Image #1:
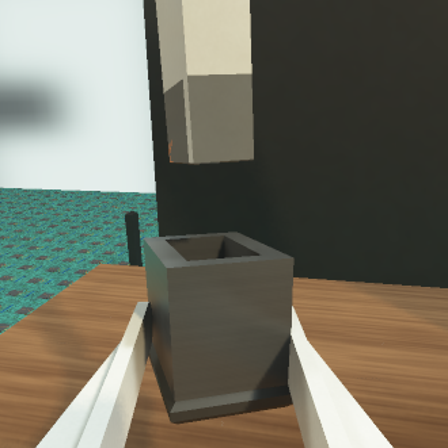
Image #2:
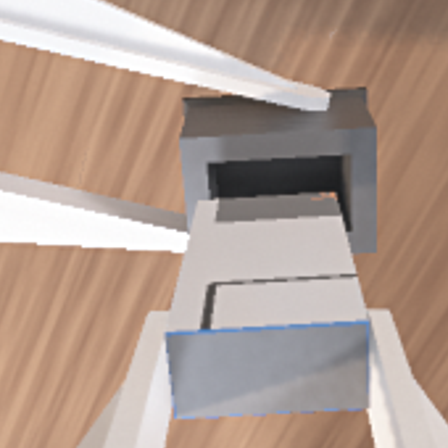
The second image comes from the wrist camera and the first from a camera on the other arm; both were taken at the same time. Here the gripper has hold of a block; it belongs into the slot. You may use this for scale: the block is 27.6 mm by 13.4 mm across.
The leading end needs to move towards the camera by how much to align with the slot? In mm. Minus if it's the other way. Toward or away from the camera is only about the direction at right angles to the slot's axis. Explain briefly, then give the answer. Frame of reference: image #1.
Image #1: leading end at (207, 161), slot at (208, 246)
Image #2: leading end at (268, 228), slot at (280, 197)
Let g be the gap along the axis, d the offset away from image #1's camera, and s the offset to the right in image #1
s ≈ 0.5 mm
In image #1 it looks 19.9 mm out along the axis: 0.98 g + 0.17 d = 19.9
In image #2 it looks -3.0 mm across the axis (right is positive): 0.96 d - 0.27 s = -3.0
Solving: g = 20.8 mm, d = -3.0 mm
Answer: -3.0
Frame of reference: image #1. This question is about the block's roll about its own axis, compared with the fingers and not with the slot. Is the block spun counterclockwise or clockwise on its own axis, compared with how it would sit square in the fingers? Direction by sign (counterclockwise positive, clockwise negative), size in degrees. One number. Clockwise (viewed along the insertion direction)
3
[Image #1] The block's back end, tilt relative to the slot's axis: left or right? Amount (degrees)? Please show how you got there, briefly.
Leading end at (207, 161)
30 mm back along its center line: (198, 15)
If it were straight, that would be at (203, 15)
The difference has a component of 4.7 px left
At about 4.63 px/mm, that's 4.7 / 4.63 = 1.0 mm
Its back end leans asin(1.0 / 30) = 2° that way, so its leading end points right
Answer: 2 degrees left
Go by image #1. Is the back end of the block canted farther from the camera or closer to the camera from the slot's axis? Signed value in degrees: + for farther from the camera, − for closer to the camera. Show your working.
Leading end at (207, 161)
30 mm back along its center line: (198, 15)
If it were straight, that would be at (203, 15)
The difference has a component of 0.7 px closer to the camera
At about 1.36 px/mm, that's 0.7 / 1.36 = 0.5 mm
Its back end leans asin(0.5 / 30) = 1° that way, so its leading end points farther from the camera
Answer: -1
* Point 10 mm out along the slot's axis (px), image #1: (207, 207)
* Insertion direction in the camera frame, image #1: [0.03, 0.94, 0.34]
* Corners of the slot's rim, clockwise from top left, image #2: (206, 162), (351, 154), (352, 231), (213, 238)
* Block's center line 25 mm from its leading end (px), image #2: (268, 269)
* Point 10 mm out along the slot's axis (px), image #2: (282, 211)
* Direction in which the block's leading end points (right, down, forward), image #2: [0.00, -0.44, 0.90]
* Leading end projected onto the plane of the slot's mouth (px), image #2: (267, 197)
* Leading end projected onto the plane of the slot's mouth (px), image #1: (210, 248)
